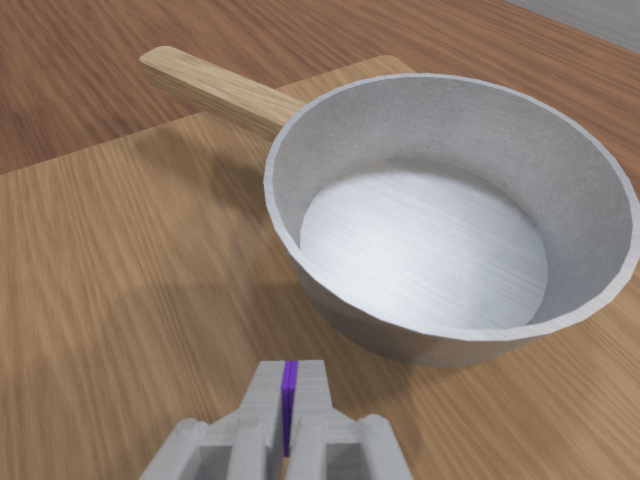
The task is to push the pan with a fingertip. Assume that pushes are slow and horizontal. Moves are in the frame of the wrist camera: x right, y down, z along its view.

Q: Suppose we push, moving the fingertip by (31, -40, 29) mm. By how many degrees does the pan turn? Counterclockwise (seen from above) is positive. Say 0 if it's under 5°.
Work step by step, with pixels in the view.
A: The push goes from (292, 392) to (373, 268).
In the view, it goes mostly up.
The center of mass is at (412, 214). Projected to the push's height, it's at (416, 198).
The push's line passes through the center of mass.
Pushing up, through the center of mass, slides it with almost no turn.
Answer: 0
